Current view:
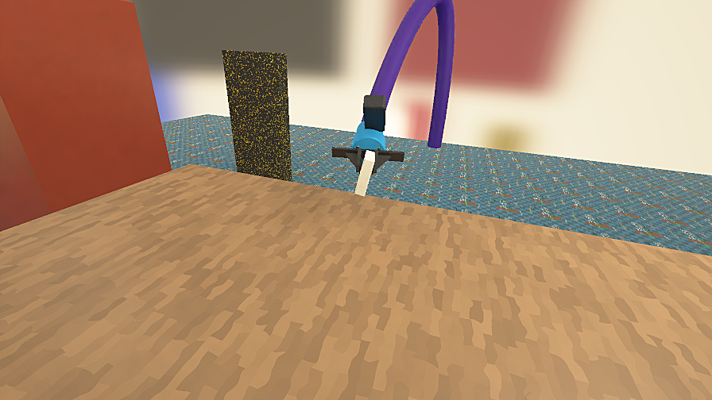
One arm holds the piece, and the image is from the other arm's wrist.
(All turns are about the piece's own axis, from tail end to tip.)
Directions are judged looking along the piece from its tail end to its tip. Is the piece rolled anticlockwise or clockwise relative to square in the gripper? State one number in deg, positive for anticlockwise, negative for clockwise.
+12
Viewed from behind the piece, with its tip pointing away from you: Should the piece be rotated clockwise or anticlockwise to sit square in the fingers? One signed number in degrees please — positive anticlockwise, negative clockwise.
-12
